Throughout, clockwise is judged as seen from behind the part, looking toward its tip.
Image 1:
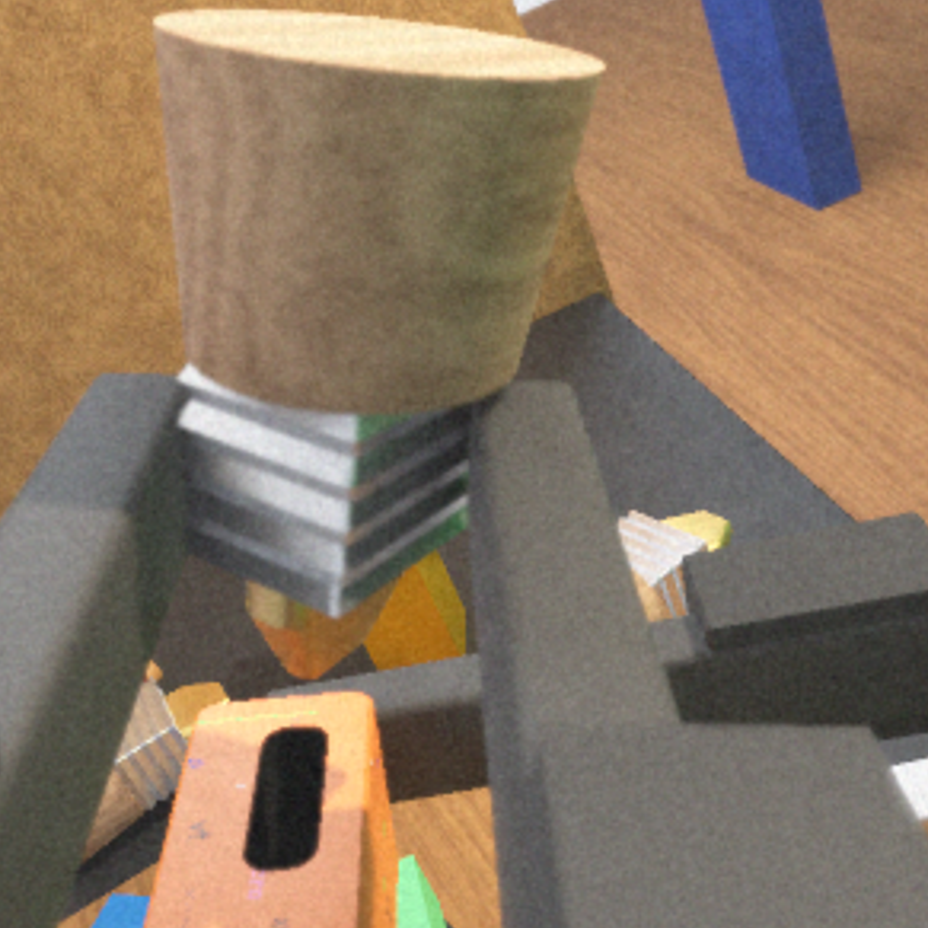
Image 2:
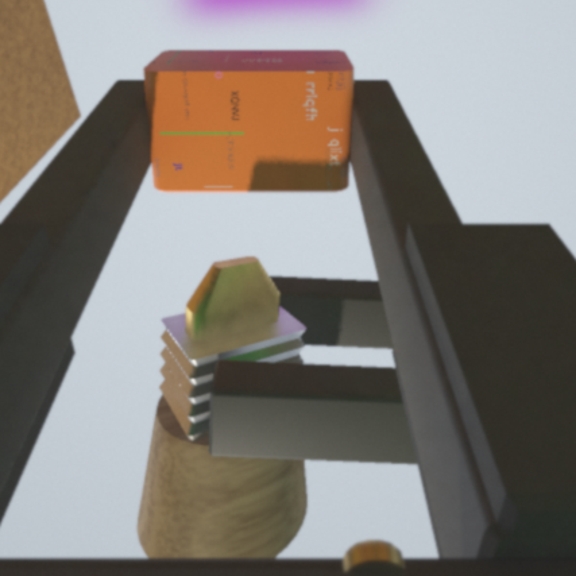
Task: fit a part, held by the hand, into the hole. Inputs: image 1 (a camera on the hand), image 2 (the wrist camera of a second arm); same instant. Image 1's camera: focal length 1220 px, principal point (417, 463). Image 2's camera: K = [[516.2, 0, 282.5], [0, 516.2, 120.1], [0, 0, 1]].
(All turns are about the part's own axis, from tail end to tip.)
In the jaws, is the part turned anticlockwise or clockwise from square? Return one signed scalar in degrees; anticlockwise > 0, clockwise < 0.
-31
